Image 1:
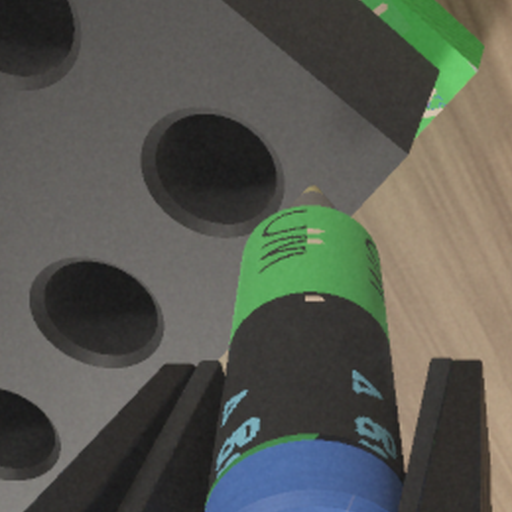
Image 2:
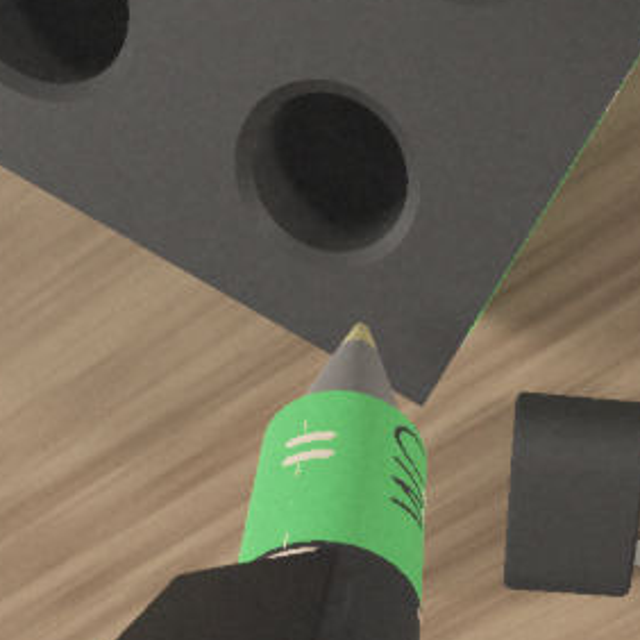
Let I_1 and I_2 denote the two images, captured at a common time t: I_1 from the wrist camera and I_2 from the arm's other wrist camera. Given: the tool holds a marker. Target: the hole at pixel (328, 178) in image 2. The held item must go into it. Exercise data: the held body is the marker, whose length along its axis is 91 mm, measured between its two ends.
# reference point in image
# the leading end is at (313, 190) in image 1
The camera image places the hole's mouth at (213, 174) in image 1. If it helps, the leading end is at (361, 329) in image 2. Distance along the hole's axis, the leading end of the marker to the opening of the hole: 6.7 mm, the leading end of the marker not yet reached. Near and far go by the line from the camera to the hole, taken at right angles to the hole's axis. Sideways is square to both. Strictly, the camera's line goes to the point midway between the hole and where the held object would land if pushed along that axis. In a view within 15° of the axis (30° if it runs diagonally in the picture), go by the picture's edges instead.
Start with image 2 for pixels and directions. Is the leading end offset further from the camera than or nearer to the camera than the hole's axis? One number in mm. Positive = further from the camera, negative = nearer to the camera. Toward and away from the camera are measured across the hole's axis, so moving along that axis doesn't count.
13.1
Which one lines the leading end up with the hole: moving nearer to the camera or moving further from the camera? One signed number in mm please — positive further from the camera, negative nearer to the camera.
-13.1
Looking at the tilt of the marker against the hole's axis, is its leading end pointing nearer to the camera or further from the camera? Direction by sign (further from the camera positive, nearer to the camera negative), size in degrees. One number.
-8
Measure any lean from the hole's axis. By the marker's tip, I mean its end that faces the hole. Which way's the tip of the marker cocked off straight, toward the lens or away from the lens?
Toward
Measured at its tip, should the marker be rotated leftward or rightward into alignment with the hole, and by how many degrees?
Rightward, 10°
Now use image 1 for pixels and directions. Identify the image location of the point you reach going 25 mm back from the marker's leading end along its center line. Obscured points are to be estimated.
(312, 256)
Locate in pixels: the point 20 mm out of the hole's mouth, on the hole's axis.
(172, 225)
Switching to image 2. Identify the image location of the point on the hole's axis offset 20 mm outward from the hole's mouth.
(298, 216)
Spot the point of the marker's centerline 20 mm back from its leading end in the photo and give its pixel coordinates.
(350, 415)
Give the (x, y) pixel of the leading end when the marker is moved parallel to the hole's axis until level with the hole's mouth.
(368, 313)
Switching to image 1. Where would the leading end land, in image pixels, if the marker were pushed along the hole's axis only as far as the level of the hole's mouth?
(322, 175)
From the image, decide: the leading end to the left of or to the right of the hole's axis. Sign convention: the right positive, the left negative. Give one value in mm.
18.5
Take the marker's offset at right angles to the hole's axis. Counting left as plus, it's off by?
-18.5 mm
